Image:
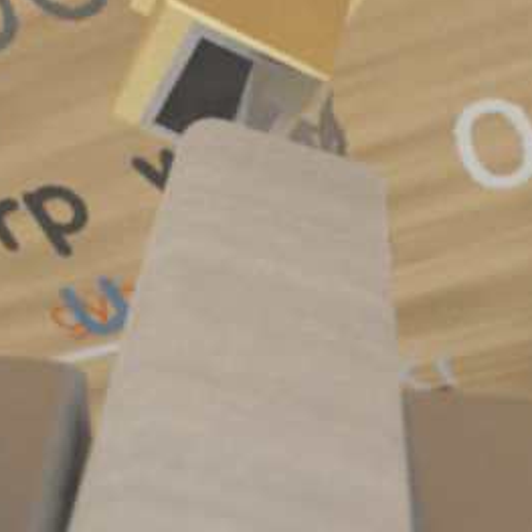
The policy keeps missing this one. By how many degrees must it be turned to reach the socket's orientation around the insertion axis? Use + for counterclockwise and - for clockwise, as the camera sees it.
-9°
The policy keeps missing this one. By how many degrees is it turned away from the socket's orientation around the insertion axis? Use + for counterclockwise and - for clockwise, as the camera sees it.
9°
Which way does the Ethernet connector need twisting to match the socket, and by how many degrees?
Clockwise, 9°
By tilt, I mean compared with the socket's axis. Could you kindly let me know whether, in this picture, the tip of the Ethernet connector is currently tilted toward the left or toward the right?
The tip is tilted toward the left.
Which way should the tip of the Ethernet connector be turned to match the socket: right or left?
Right
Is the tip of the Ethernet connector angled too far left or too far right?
Too far left
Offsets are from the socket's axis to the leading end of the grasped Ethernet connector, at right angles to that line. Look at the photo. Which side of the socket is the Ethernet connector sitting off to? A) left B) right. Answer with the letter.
B
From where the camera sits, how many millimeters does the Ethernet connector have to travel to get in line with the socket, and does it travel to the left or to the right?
5.6 mm, to the left
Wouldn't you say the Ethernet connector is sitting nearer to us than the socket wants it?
Yes
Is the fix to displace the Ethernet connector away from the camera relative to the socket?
Yes
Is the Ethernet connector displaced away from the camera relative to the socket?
No
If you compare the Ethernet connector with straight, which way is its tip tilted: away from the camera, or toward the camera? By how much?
Away from the camera, 21 degrees
